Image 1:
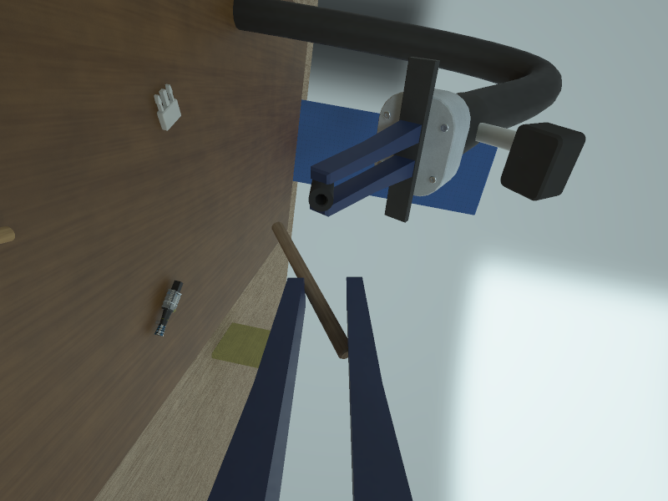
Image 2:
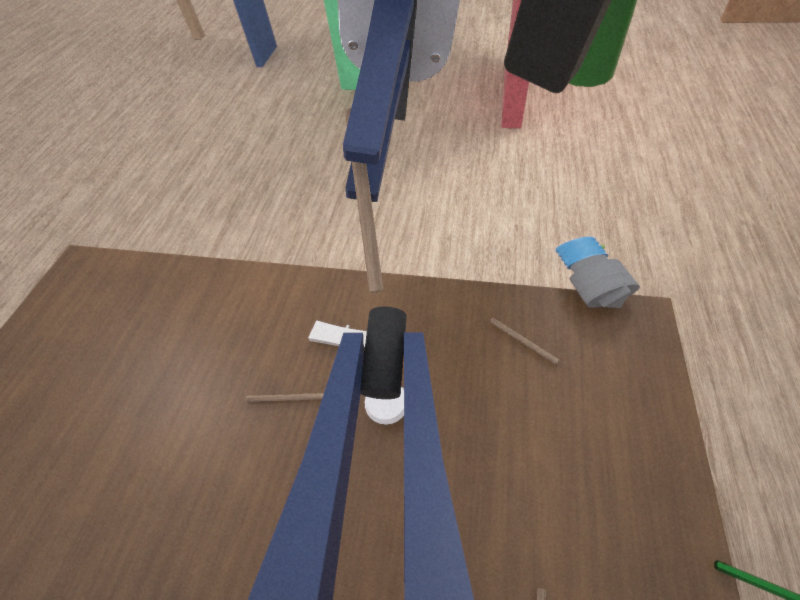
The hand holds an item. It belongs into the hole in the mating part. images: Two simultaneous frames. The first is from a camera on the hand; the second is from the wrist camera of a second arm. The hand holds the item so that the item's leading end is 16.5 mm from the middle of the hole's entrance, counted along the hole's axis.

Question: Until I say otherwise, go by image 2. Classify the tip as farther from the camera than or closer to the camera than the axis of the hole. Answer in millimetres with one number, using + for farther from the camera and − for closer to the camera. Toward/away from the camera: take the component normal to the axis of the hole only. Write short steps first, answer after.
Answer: Image 2: tip at [376, 292], hole at [387, 314]
Image 1: tip at [277, 225], hole at [320, 200]
Let g be the gap along the axis, d the offset away from image 2's camera, and s the offset to the right in image 2
s ≈ -4.4 mm
In image 2 it looks 7.6 mm out along the axis: 0.91 g - 0.42 d - 0.01 s = 7.6
In image 1 it looks -17.0 mm across the axis (right is positive): -0.99 d - 0.16 s = -17.0
Solving: g = 16.6 mm, d = 17.9 mm
=> 17.9
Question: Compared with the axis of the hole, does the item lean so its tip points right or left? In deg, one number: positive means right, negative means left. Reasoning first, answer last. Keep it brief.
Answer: Tip at [376, 292]
30 mm back along its center line: [365, 208]
If it were straight, that would be at [384, 223]
The difference has a component of 19.7 px left
At about 2.7 px/mm, that's 19.7 / 2.7 = 7.3 mm
Its back end leans asin(7.3 / 30) = 14° that way, so its tip points right
=> 14
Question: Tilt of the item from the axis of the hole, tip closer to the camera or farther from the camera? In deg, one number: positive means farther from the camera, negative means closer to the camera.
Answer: 26
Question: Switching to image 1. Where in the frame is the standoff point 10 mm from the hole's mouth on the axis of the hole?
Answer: [319, 208]
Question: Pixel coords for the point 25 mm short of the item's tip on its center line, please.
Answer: [298, 265]
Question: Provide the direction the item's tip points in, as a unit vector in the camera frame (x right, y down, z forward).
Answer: [-0.43, -0.63, 0.65]
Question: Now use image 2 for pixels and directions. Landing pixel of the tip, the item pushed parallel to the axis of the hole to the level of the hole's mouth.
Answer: [371, 335]
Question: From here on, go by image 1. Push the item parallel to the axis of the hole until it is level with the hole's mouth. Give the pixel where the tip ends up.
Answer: [282, 210]
